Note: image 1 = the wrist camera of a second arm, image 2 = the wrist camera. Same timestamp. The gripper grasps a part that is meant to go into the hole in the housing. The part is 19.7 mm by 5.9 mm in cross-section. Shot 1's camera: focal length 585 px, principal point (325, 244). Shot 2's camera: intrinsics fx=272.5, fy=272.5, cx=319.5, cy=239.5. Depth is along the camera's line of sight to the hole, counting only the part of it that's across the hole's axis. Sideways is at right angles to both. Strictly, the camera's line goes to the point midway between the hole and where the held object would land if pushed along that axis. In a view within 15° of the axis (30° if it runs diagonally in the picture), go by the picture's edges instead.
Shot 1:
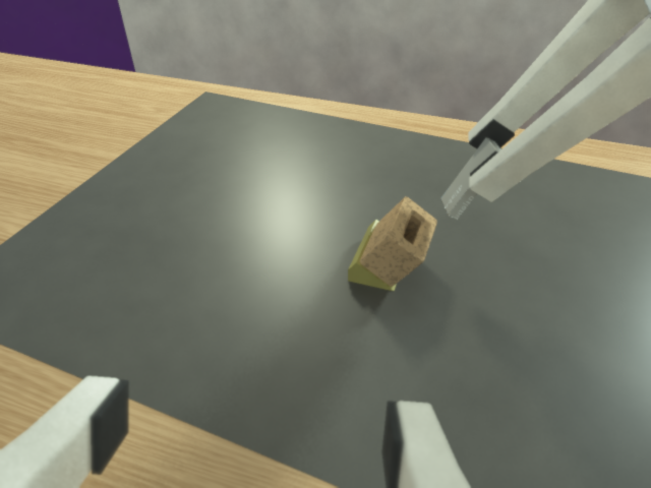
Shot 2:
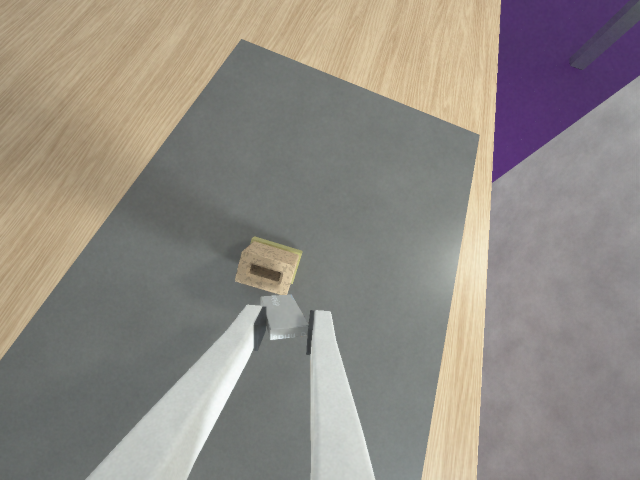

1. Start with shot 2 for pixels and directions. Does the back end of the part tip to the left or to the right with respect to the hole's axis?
right
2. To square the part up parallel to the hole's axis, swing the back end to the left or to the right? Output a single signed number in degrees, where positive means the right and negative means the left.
-17.4
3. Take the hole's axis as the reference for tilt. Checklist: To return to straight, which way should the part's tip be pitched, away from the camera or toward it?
The tip should be pitched 10.1° toward the camera.
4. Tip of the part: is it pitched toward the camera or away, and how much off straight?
Away, 10.1°
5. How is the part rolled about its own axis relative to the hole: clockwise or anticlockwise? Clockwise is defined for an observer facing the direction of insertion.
anticlockwise
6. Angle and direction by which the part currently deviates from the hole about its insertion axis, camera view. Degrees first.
12.9° counterclockwise
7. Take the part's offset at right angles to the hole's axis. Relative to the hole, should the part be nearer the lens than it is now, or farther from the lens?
Nearer
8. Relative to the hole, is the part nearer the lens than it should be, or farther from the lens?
Farther
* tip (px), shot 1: (448, 209)
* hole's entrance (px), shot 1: (414, 227)
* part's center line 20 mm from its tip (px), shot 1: (471, 178)
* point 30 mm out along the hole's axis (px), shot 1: (452, 194)
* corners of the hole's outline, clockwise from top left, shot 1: (413, 212), (423, 220), (415, 243), (404, 235)
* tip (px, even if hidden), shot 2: (276, 299)
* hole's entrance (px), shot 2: (264, 273)
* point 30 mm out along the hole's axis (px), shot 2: (252, 292)
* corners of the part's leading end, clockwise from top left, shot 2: (261, 296), (291, 294), (290, 302), (261, 304)
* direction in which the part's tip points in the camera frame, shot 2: [-0.32, -0.21, 0.93]
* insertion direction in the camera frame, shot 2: [0.03, -0.23, 0.97]
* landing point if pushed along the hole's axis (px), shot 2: (279, 290)
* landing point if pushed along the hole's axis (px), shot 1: (432, 222)
